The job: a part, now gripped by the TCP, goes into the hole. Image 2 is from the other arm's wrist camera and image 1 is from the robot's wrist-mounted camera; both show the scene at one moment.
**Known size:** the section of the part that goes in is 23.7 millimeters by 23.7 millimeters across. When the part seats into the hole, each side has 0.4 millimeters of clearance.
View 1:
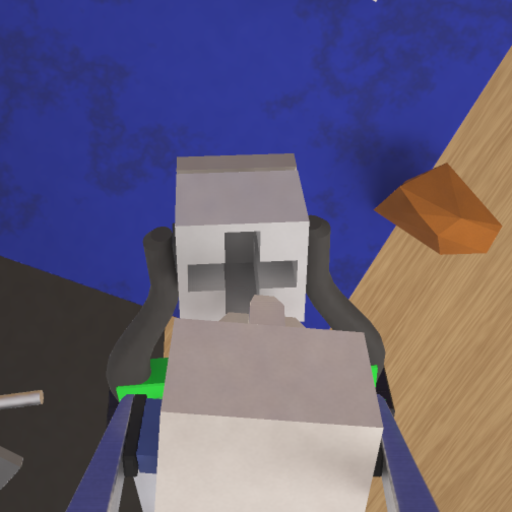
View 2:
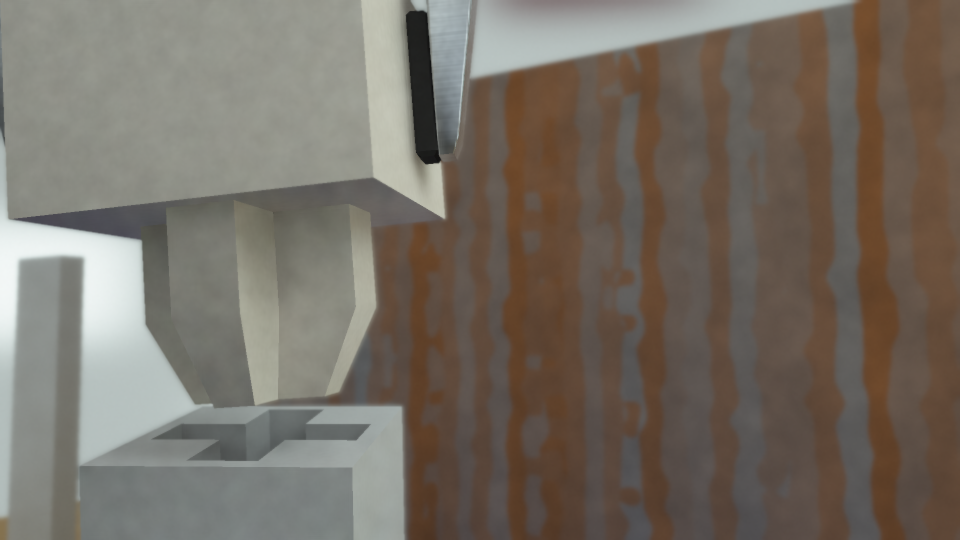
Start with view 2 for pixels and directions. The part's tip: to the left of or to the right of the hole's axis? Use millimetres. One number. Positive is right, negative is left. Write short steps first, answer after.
Tip at (267, 398), hole at (264, 431)
Gap along the axis ≈ 5.8 mm
Pushed straight in, it lands at (269, 451)
Its miss has a component of 4.3 px right
Scale that way ≈ 9.1 px/mm
Offset = 4.3 / 9.1 = 0.5 mm
Answer: +0.5

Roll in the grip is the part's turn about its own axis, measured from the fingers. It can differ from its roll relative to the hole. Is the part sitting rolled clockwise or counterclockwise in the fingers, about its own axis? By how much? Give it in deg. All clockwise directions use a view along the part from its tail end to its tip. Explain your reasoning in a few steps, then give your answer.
Across its tip, its midline runs from (205, 402) to (332, 394)
Square in the fingers, that would run from (202, 403) to (334, 393)
So it's rolled about 5° clockwise
Answer: 5° clockwise

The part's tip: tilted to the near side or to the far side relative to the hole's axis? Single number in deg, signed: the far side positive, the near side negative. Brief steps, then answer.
If it were straight, the part would be seen about 79° from end-on
It's seen about 86° from end-on
Its tail end leans 86 - 79 = 7° to the far side, so its tip points to the near side
Answer: -7

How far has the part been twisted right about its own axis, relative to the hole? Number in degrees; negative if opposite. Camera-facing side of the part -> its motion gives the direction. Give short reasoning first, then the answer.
Across its tip, its midline runs from (205, 402) to (332, 394)
Matched to the hole, that would run from (202, 403) to (334, 393)
So it's rolled about 5° left
Answer: -5

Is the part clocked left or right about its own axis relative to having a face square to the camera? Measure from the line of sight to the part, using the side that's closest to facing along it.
Left

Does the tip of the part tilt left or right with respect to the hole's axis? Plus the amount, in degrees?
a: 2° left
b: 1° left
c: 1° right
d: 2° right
d

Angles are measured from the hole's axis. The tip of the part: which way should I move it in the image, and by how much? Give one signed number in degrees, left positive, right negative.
2°

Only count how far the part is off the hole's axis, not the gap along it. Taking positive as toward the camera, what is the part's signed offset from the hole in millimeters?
+9.4 mm
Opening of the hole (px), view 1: (242, 276)
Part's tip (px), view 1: (260, 322)
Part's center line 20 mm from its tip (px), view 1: (261, 386)
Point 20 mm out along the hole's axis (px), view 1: (248, 341)
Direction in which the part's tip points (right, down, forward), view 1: [0.00, -0.42, 0.91]
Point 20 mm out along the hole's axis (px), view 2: (260, 266)
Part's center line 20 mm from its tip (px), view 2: (257, 216)
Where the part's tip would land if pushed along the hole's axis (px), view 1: (258, 304)
